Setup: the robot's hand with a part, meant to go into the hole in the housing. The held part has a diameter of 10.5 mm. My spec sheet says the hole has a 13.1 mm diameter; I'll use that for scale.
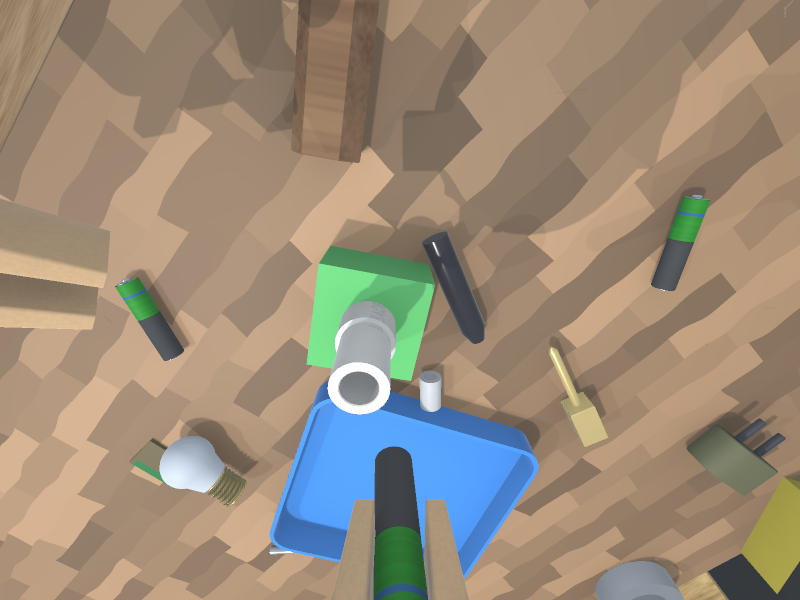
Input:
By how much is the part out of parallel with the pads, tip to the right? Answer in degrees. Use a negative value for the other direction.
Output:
-3.2
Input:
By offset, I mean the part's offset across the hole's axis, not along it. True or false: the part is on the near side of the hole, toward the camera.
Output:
False
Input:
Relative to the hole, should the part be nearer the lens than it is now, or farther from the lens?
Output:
Nearer
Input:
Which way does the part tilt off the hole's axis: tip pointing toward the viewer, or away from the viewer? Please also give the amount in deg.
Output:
3.3° away
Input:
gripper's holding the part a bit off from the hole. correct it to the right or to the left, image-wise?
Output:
to the left
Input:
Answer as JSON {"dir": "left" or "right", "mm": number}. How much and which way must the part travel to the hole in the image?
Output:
{"dir": "left", "mm": 12}
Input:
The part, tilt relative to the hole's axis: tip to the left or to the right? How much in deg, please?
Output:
2.0° left
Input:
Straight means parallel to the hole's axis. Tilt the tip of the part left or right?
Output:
Right
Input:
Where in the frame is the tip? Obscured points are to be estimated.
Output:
(393, 460)
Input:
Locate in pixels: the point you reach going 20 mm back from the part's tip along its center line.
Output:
(396, 524)
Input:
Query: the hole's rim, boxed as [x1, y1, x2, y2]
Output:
[338, 372, 379, 405]
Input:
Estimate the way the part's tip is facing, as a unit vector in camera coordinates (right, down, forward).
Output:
[-0.06, -0.33, 0.94]
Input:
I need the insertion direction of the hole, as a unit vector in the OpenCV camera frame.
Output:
[-0.02, -0.38, 0.92]
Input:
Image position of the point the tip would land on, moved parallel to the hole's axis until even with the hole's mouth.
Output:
(393, 412)
